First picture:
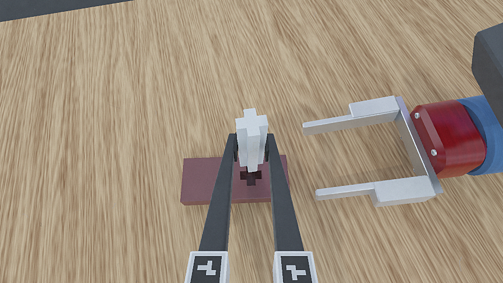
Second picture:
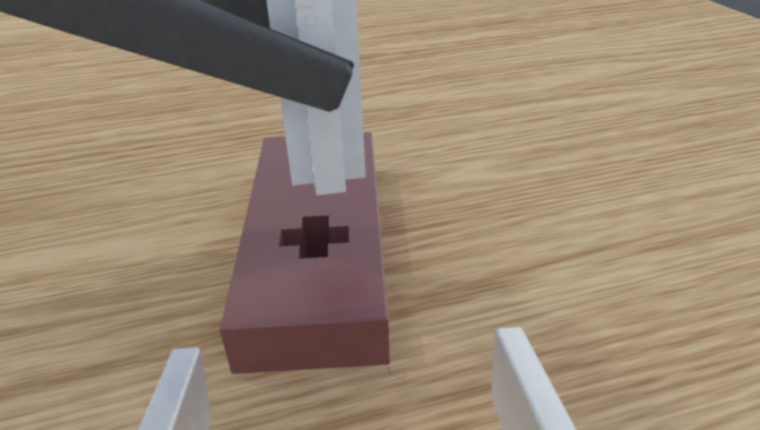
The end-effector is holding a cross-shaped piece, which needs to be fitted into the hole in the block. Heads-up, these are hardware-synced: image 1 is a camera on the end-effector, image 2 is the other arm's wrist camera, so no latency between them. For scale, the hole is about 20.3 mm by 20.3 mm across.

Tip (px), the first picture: (250, 161)
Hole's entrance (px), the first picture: (250, 175)
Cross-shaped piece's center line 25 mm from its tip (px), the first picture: (251, 149)
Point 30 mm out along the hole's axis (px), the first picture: (251, 163)
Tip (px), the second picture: (327, 173)
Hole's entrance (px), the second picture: (314, 235)
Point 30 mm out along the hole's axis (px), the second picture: (303, 146)
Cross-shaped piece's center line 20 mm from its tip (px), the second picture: (321, 106)
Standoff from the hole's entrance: 21.1 mm
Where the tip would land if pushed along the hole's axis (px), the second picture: (333, 235)
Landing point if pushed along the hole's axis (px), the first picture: (250, 169)
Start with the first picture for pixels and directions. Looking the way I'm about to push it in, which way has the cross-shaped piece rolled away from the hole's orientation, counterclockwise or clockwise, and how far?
Counterclockwise, 6°.
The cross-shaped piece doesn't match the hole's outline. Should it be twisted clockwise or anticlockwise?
clockwise
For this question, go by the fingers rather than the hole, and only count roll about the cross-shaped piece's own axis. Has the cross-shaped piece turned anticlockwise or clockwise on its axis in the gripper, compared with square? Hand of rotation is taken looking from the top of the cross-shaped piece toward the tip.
Anticlockwise
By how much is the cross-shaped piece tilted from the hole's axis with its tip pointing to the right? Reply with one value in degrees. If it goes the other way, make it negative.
0
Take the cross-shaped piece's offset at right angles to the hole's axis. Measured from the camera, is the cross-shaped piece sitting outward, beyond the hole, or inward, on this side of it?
Outward
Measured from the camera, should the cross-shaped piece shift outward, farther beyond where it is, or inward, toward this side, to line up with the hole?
Inward
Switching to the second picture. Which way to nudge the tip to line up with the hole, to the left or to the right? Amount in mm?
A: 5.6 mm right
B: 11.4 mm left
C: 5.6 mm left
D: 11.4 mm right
C
